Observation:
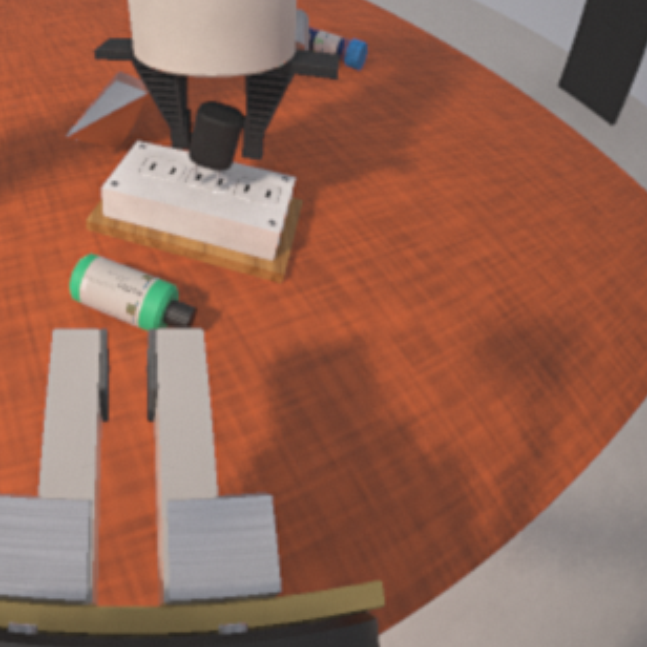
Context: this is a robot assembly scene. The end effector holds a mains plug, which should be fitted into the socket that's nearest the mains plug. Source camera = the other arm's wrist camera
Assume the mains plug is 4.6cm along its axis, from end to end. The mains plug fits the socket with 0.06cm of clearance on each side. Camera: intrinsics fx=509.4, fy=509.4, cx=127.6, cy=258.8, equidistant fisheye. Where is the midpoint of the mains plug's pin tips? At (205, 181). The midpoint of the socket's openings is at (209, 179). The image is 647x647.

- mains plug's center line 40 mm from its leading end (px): (219, 122)
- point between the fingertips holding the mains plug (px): (216, 151)
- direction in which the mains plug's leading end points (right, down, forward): [-0.08, 0.67, 0.74]
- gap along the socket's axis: 4 mm
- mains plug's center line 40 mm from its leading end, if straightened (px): (210, 119)
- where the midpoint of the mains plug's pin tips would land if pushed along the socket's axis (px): (204, 187)
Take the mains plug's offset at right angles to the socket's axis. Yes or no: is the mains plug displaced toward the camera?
Yes
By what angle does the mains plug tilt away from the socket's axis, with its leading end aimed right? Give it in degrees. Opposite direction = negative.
-7
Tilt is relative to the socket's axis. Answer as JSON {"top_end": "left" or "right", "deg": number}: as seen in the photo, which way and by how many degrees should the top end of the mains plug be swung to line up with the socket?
{"top_end": "left", "deg": 7}
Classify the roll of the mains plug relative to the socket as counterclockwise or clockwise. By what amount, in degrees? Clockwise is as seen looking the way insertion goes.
Hard to tell from this view: probably between 9 deg clockwise and 26 deg counterclockwise. A closer look or another angle would help.
